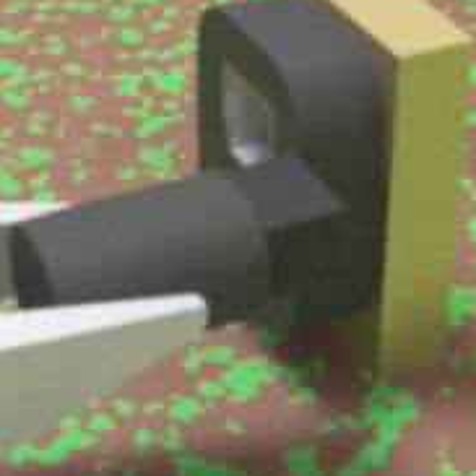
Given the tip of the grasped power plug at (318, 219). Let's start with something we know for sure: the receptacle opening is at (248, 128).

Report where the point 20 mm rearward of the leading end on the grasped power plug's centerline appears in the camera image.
(197, 252)
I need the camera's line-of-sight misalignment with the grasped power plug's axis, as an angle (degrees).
66
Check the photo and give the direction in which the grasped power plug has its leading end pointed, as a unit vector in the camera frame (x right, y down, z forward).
[0.89, -0.21, 0.40]
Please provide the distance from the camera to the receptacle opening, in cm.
24.5 cm
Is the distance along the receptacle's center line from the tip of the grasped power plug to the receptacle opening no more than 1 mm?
Yes
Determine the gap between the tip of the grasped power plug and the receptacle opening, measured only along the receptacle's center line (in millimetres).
0.2
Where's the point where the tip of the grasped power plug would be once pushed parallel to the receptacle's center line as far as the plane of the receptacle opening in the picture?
(319, 219)
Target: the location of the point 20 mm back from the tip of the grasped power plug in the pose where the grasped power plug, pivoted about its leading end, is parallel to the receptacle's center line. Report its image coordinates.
(197, 252)
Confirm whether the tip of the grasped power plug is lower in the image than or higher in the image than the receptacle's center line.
Lower
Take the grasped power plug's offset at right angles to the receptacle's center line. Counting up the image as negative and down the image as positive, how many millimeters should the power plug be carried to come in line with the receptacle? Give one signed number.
-16.5 mm
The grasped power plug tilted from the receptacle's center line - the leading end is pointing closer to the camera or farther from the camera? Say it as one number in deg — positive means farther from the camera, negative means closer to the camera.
0
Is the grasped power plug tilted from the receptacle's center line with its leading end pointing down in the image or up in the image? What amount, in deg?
0 deg
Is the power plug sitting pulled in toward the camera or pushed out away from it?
Pulled in toward the camera, 18.3 mm.
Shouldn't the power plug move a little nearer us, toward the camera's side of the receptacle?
No
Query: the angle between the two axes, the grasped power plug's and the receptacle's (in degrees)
0
